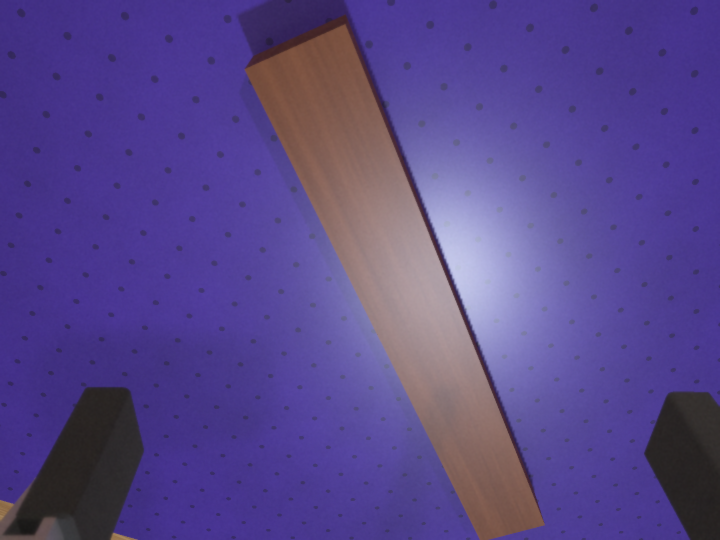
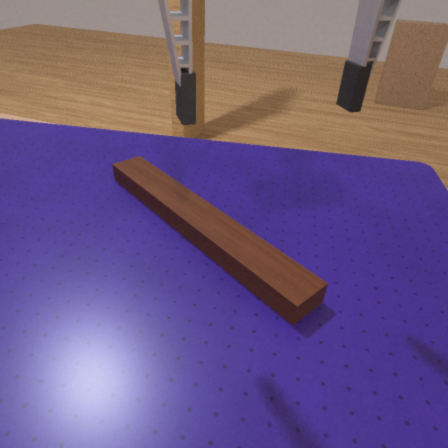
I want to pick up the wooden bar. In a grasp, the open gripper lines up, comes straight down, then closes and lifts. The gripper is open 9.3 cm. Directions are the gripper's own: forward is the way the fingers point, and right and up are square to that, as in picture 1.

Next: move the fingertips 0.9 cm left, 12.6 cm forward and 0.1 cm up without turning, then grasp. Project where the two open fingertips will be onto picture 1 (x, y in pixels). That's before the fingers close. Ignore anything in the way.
(220, 160) and (479, 164)

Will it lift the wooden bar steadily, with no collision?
No

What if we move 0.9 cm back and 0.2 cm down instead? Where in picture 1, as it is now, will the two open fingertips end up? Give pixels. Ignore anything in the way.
(123, 468) and (673, 471)
